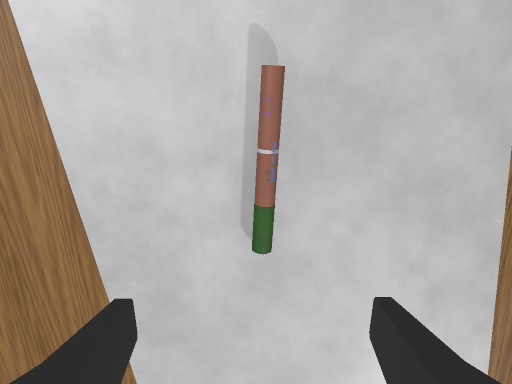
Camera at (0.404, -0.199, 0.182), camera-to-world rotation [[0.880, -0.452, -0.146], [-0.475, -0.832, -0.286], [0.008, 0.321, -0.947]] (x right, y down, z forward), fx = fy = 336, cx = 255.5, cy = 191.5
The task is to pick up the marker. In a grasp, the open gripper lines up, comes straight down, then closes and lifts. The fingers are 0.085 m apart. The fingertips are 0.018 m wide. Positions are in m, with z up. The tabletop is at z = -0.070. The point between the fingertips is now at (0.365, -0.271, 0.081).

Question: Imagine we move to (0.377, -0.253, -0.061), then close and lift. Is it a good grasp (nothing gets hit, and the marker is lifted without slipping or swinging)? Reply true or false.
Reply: true

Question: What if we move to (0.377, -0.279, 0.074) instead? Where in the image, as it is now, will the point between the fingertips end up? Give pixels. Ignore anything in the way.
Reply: (290, 306)

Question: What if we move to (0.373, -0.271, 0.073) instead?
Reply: (270, 293)
